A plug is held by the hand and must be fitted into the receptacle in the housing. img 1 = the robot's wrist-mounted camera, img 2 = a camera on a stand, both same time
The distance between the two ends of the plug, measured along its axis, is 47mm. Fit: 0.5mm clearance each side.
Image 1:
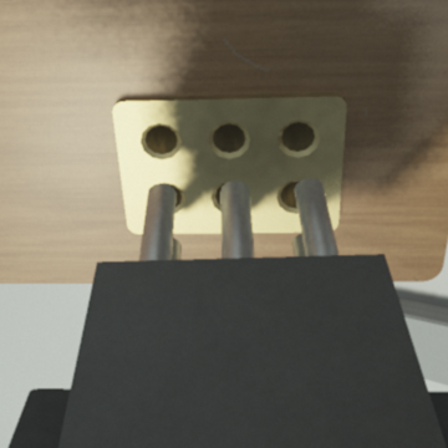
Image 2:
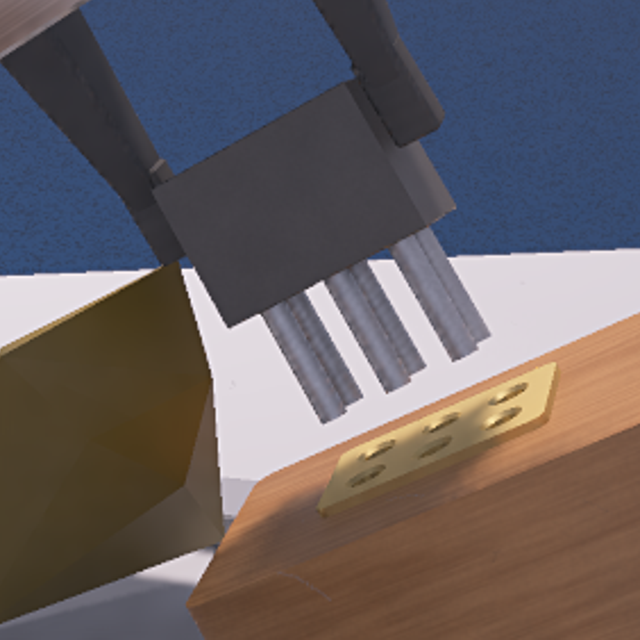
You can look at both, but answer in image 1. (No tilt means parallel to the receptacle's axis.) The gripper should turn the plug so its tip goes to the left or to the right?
So the tip goes to the right.

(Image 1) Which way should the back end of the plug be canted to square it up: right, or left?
It should be canted left.

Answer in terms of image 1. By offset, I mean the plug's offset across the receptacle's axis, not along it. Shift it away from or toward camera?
Toward

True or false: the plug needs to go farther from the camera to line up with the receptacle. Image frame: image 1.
False
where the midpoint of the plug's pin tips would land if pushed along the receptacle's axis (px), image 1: (235, 190)
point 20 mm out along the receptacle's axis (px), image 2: (374, 327)
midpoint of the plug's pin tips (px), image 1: (235, 219)
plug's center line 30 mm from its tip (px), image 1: (243, 377)
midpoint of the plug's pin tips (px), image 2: (406, 379)
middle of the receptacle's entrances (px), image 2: (436, 435)
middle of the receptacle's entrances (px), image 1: (230, 170)

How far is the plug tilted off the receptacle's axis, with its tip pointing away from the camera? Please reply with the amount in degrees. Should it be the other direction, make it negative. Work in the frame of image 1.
-7
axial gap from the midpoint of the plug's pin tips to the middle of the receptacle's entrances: 9.1 mm
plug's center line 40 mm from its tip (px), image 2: (285, 165)
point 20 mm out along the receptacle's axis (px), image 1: (229, 237)
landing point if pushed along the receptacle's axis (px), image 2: (435, 428)

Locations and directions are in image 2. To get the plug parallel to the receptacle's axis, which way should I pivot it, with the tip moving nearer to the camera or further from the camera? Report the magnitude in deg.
further, 8°

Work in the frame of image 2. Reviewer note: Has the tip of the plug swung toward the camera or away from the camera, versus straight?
The tip has swung 8° toward the camera.
